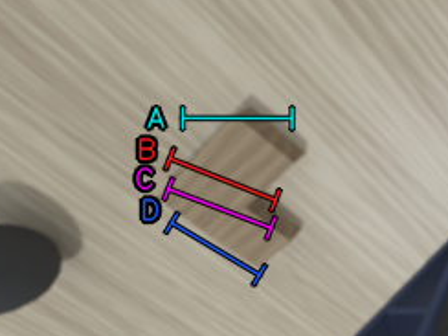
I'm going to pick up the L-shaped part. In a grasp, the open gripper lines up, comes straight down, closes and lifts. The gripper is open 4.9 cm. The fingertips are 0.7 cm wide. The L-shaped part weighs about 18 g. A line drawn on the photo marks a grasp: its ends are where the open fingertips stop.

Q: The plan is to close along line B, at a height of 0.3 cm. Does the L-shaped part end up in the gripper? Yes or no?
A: Yes
